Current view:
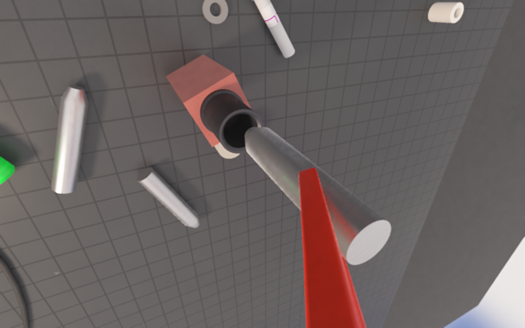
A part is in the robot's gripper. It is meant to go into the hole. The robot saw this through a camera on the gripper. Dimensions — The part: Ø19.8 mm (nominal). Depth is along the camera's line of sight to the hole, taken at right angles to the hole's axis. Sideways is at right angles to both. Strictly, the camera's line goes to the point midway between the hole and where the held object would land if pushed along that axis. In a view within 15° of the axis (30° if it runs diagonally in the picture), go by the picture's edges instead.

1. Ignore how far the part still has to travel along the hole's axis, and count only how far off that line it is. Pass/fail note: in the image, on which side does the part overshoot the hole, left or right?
Right

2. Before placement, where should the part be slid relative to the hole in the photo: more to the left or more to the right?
It should be slid more to the left.
